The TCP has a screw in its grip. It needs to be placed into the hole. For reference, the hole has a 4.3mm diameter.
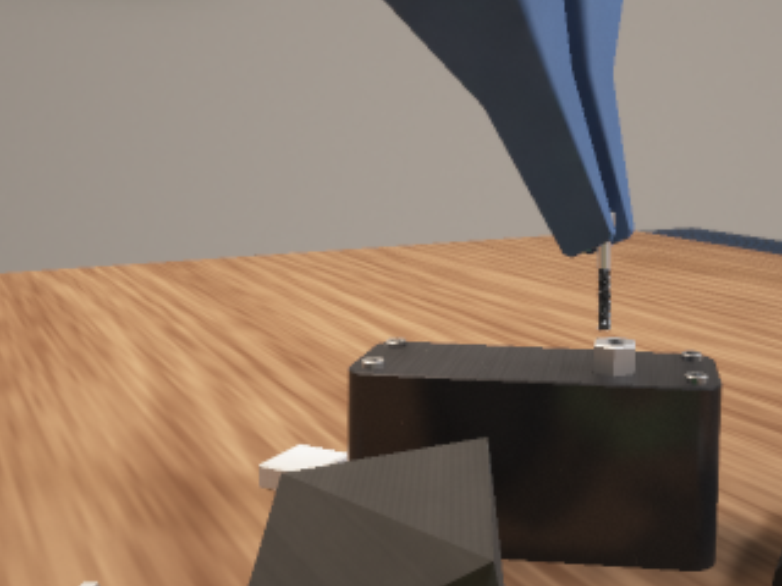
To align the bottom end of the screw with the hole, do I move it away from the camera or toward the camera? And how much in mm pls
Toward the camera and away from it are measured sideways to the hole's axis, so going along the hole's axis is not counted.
Can't tell exactly from this view: somewhere between 5 mm toward and 5 mm away. I'd look again from closer, or from another side.

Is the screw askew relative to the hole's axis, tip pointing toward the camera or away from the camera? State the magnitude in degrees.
Unclear from this view: probably between 9 degrees toward and 20 degrees away. I'd look again from closer, or from another side.

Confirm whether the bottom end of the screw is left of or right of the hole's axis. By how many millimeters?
2 mm left

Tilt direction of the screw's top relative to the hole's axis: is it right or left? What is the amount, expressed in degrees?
2 degrees left
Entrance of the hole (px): (615,341)
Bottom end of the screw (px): (604,329)
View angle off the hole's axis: 76 degrees
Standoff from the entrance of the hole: 3 mm
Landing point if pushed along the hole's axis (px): (604,342)
